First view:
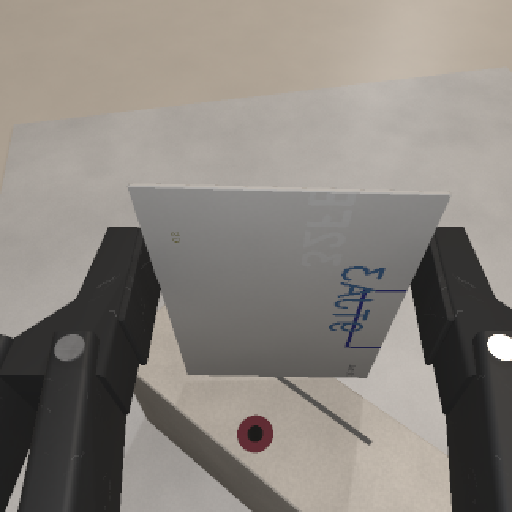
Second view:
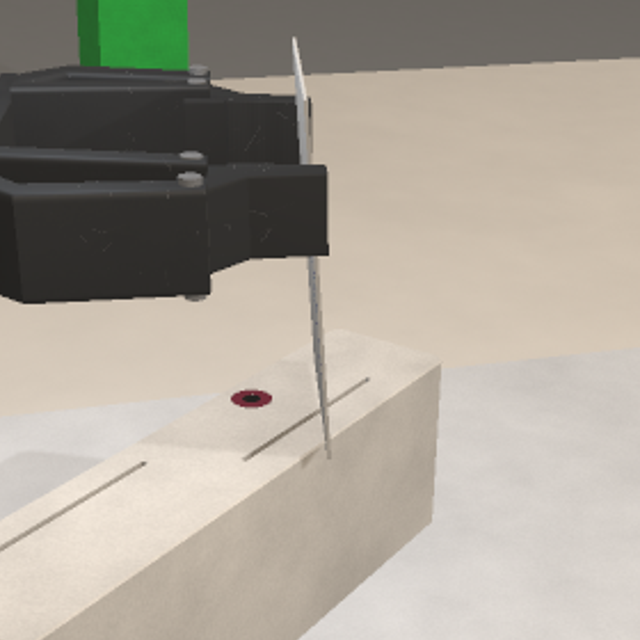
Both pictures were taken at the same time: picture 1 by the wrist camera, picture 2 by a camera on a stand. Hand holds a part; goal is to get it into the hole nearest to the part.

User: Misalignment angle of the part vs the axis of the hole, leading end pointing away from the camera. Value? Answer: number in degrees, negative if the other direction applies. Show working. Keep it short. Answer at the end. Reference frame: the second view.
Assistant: If it were straight, the part would be seen about 64° from end-on
It's seen about 62° from end-on
Its tail end leans 64 - 62 = 2° toward the camera, so its leading end points away from the camera
Answer: +2

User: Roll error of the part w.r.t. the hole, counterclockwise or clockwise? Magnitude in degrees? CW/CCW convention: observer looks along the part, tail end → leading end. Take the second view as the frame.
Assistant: 37° counterclockwise

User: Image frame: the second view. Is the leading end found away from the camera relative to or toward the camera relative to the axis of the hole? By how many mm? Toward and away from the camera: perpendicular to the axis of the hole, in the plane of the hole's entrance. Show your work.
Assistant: The second view: leading end at (322, 406), hole at (310, 416)
The first view: leading end at (277, 375), hole at (292, 386)
Let g be the gap along the axis, d the offset away from the second view's camera, and s the offset to the right in the second view
s ≈ 2.9 mm
In the second view it looks 2.7 mm out along the axis: 0.89 g + 0.45 d = 2.7
In the first view it looks -4.6 mm across the axis (right is positive): -1.0 d = -4.6
Solving: g = 0.7 mm, d = 4.6 mm
Answer: 4.6 mm away

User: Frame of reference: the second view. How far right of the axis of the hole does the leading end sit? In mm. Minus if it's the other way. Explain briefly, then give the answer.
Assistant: Leading end at (322, 406), hole at (310, 416)
Gap along the axis ≈ 0.7 mm
Pushed straight in, it lands at (322, 408)
Its miss has a component of 11.8 px right
Scale that way ≈ 4.08 px/mm
Offset = 11.8 / 4.08 = 2.9 mm
Answer: +2.9
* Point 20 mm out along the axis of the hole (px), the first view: (294, 355)
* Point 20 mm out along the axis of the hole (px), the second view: (311, 343)
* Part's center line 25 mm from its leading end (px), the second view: (316, 315)
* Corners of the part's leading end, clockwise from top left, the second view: (314, 361), (317, 361), (331, 456), (327, 456)
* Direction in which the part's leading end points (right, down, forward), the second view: [-0.03, 0.89, 0.46]
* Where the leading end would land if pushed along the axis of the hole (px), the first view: (277, 376)

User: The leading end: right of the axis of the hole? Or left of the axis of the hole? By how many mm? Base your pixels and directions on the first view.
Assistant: 4.5 mm left
